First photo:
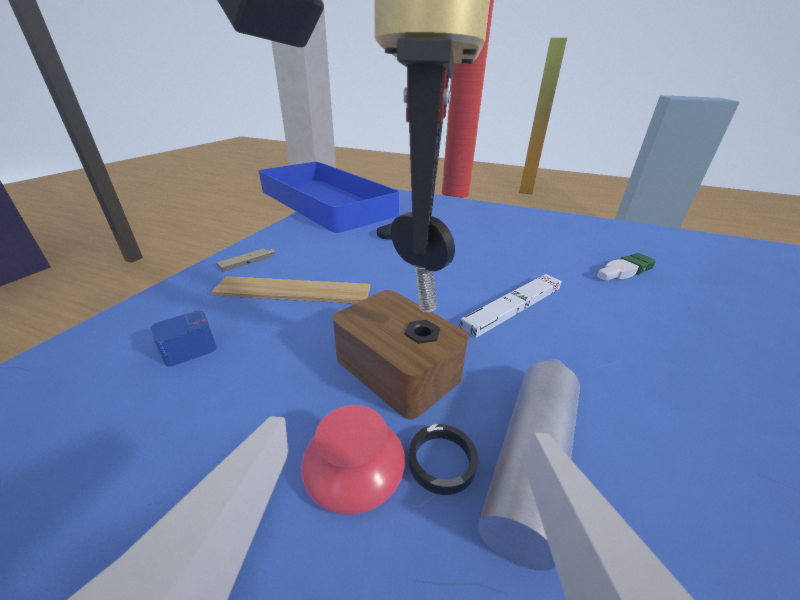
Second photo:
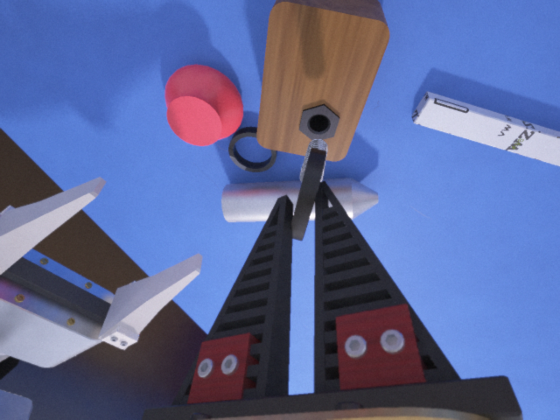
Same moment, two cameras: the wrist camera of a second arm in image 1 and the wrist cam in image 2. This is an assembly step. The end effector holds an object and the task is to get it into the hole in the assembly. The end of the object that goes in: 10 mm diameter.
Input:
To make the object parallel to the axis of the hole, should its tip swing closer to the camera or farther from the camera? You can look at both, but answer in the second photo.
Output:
Closer
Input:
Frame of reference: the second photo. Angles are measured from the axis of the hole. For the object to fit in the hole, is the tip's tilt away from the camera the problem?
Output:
Yes
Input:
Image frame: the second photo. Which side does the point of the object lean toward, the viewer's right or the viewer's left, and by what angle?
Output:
The viewer's right, 4°
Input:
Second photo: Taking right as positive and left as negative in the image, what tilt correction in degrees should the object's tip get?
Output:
-4°
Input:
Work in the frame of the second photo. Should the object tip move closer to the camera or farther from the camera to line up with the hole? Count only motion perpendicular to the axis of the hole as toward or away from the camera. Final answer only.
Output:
Closer
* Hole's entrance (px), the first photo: [422, 330]
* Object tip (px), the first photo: [428, 307]
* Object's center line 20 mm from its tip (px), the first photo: [424, 276]
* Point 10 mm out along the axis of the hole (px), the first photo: [423, 316]
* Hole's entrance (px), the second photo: [318, 124]
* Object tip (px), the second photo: [318, 147]
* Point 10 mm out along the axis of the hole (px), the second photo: [317, 135]
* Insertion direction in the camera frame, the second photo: [0.13, -0.72, 0.68]
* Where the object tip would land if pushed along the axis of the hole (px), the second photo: [319, 128]
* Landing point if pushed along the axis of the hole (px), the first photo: [426, 331]
